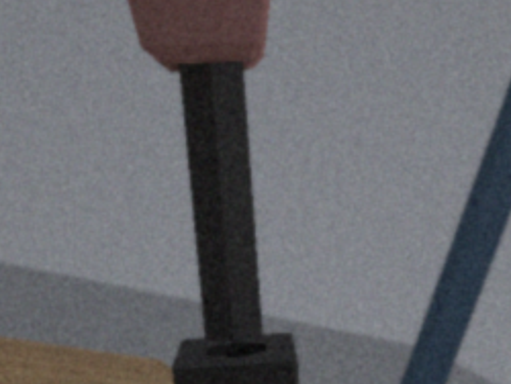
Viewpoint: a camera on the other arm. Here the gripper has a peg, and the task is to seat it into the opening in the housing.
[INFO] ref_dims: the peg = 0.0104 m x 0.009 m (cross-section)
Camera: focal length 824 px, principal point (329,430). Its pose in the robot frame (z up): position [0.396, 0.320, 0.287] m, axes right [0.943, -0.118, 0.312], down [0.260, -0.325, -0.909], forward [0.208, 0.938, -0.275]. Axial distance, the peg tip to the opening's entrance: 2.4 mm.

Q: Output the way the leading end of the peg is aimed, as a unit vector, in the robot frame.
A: [0.36, 0.00, -0.93]

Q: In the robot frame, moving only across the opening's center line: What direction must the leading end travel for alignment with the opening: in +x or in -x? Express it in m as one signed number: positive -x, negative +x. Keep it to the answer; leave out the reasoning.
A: 0.000

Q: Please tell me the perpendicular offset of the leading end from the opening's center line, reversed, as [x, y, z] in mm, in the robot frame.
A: [0.1, -0.1, 0.0]

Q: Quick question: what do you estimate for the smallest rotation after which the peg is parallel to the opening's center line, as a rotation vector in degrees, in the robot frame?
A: [0, 0, 0]

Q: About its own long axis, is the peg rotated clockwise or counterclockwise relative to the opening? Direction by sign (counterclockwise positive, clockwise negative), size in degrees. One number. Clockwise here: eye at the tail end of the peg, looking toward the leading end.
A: 0
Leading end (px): (234,334)
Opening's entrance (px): (236,349)
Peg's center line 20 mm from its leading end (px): (223,203)
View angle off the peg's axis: 78°
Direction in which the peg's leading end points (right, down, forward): [0.04, 0.94, 0.33]
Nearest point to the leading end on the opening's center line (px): (234,334)
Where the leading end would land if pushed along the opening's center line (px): (235,349)
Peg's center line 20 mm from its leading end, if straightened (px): (223,203)
